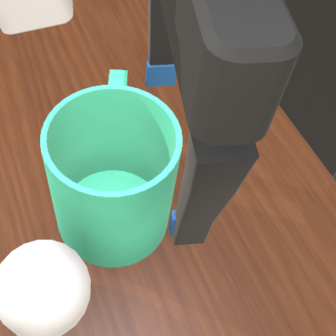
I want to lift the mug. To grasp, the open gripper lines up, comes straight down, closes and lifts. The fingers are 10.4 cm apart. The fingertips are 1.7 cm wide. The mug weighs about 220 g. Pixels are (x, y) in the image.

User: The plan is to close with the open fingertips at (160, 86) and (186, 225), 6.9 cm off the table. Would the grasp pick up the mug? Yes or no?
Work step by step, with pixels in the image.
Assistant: Way in: clear.
The fingers overlap it by 2.3 cm from their tips.
They meet a corner or a slope.
That's too steep for friction to hold.
Answer: No
